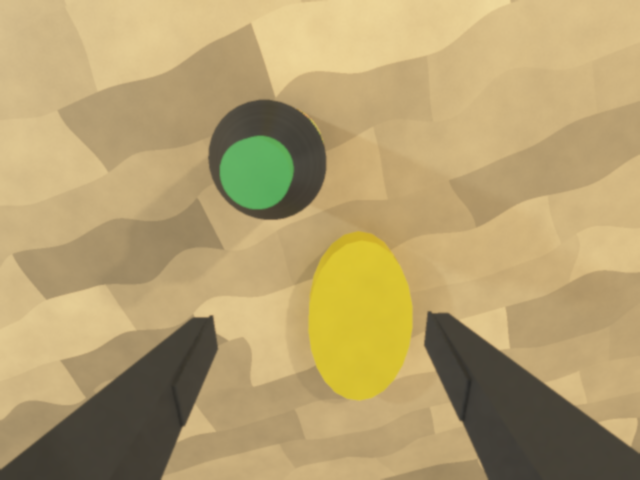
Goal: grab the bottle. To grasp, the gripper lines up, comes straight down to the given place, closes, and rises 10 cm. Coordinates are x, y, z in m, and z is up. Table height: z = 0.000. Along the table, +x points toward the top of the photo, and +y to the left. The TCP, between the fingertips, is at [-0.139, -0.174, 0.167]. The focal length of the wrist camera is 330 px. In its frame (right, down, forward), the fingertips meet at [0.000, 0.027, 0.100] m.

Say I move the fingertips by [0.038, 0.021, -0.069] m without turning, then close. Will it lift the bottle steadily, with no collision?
Yes.

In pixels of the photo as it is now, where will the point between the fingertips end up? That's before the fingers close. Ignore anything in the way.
[273, 168]

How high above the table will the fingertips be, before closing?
0.098 m

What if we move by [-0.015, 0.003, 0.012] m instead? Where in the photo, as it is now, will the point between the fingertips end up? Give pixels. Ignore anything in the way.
[311, 400]

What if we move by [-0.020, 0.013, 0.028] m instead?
[267, 469]

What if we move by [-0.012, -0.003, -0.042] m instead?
[326, 294]

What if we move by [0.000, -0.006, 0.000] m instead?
[340, 329]

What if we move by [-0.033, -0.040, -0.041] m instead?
[407, 336]

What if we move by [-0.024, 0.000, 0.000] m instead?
[320, 392]

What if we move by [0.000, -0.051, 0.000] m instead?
[488, 329]

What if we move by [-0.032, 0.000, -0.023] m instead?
[320, 363]
